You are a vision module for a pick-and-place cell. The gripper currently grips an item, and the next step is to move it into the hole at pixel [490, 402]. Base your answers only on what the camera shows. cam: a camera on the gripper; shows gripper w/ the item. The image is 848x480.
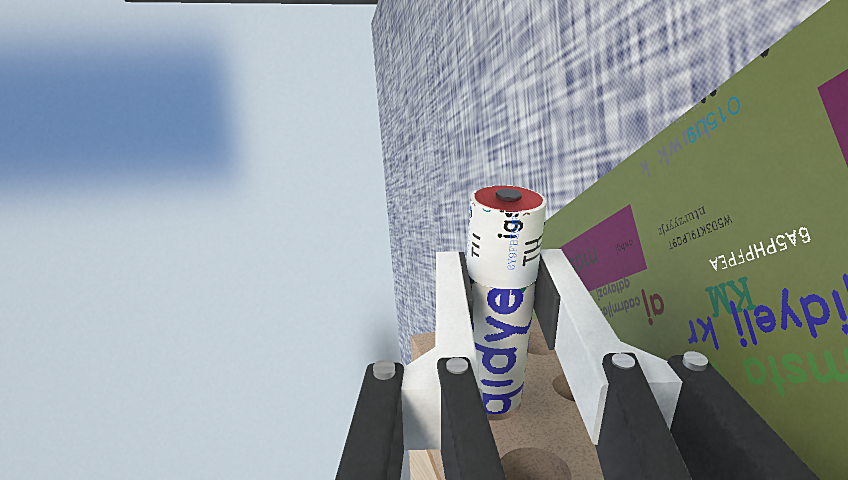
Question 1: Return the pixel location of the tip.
(490, 392)

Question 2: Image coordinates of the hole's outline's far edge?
(490, 386)

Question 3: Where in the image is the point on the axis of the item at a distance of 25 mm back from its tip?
(496, 330)

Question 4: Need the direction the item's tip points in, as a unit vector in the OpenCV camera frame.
[-0.02, 0.90, 0.44]

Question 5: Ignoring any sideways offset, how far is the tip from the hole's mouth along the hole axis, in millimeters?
14.4 mm

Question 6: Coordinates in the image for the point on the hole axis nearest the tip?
(490, 368)

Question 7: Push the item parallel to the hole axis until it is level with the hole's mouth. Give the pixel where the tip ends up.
(489, 428)

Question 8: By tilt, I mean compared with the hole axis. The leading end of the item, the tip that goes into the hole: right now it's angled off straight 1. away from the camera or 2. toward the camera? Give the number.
1

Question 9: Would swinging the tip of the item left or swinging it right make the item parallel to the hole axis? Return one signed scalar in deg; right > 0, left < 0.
+3

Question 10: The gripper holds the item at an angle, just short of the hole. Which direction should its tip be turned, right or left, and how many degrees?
Right, 3 degrees

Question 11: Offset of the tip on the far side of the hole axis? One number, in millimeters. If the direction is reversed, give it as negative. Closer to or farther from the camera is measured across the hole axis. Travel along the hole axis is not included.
-15.8

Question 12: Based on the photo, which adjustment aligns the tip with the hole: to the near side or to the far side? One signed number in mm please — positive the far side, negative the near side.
+15.8

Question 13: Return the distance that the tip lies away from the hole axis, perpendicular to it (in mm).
15.8
